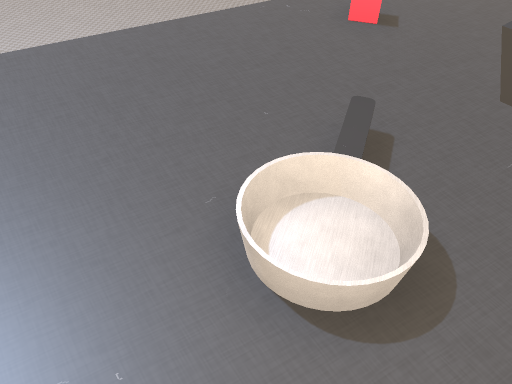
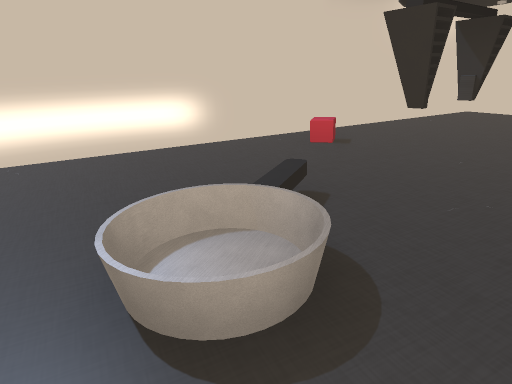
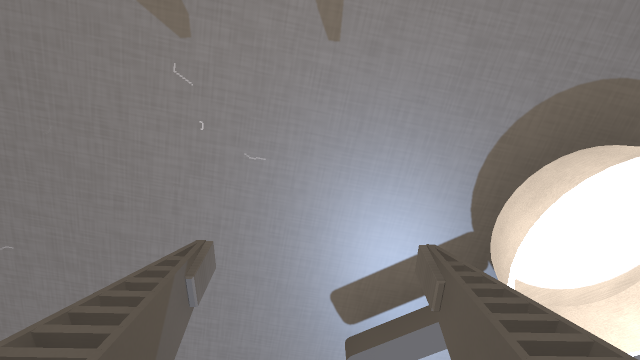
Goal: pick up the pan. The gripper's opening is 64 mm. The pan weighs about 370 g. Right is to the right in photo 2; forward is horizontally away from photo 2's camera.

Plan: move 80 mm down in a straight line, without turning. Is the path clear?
Yes
